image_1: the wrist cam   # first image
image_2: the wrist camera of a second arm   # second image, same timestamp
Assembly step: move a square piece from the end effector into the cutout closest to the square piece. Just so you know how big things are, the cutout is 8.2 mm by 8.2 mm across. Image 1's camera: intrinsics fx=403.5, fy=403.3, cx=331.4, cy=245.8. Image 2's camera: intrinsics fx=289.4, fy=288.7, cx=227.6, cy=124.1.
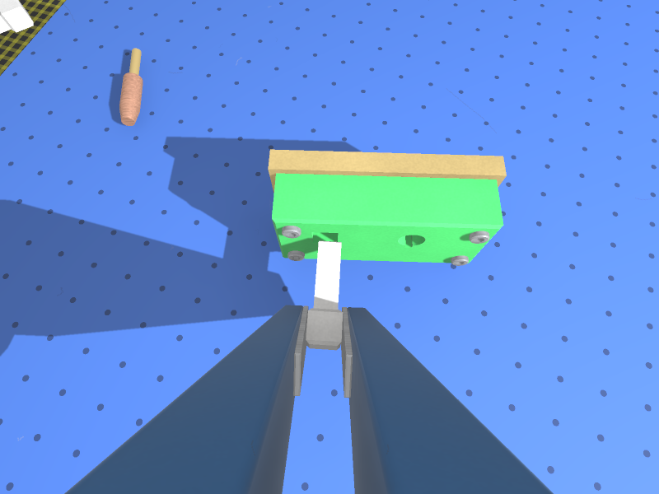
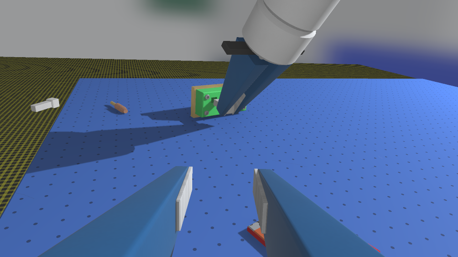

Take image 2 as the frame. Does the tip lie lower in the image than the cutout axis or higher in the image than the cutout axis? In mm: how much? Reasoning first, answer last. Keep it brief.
Tip at x=216, y=101, cutout at x=214, y=100
Gap along the axis ≈ 2.0 mm
Pushed straight in, it lands at x=215, y=101
Its miss has a component of 0.3 px toward the bottom of the picture
Scale that way ≈ 0.83 px/mm
Offset = 0.3 / 0.83 = 0.4 mm
So: 0.4 mm lower
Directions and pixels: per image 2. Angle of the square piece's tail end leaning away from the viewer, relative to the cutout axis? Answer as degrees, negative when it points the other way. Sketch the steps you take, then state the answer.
If it were straight, the square piece would be seen about 38° from end-on
It's seen about 36° from end-on
Its tail end leans 38 - 36 = 2° toward the viewer, so its tip points away from the viewer
So: -2
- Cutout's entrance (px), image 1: x=325, y=238
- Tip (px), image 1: x=329, y=245
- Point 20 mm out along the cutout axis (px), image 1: x=322, y=298
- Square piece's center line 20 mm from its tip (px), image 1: x=325, y=306
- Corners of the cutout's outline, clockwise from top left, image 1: x=311, y=232, x=338, y=233, x=337, y=243, x=312, y=242
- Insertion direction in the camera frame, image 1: [0.03, -0.92, 0.39]
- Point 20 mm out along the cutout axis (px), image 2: x=223, y=105
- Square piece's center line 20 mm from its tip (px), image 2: x=225, y=106
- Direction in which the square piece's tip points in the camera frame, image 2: [-0.56, -0.33, 0.76]
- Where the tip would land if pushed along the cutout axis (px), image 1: x=330, y=239
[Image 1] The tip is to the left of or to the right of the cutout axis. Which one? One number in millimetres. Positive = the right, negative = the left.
1.7
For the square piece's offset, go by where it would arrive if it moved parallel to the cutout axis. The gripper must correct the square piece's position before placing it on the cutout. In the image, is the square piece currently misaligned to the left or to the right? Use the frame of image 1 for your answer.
To the right
